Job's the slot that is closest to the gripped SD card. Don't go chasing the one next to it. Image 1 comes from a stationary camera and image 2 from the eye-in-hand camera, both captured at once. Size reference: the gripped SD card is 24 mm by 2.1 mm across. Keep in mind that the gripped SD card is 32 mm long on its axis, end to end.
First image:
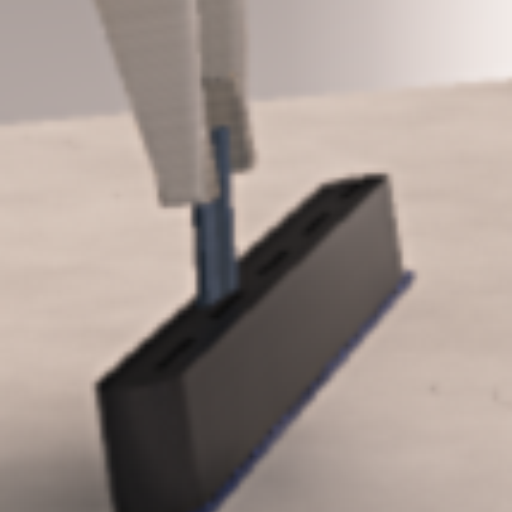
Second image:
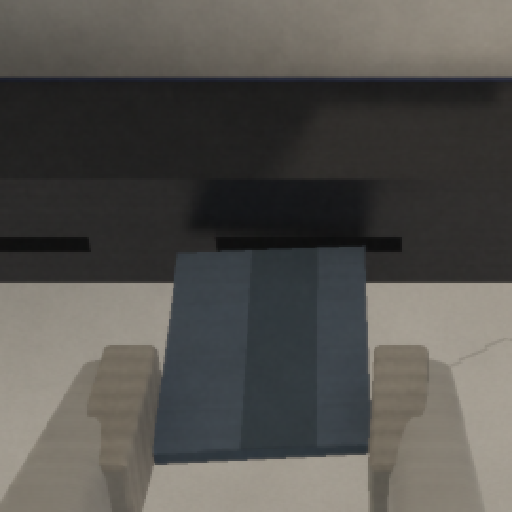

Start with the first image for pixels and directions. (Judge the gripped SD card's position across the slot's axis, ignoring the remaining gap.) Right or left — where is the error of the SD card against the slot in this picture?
Left
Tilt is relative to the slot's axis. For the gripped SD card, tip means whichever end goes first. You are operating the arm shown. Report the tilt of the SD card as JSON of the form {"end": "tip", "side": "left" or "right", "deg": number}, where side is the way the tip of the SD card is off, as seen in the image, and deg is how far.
{"end": "tip", "side": "left", "deg": 5}
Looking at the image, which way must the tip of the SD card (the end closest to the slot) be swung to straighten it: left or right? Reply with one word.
right
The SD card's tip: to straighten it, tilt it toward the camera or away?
Away, by 2°.
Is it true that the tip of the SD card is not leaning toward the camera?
No
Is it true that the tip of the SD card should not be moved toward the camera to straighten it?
Yes
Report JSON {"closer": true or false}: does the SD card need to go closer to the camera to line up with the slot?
{"closer": false}
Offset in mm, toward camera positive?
4.3 mm
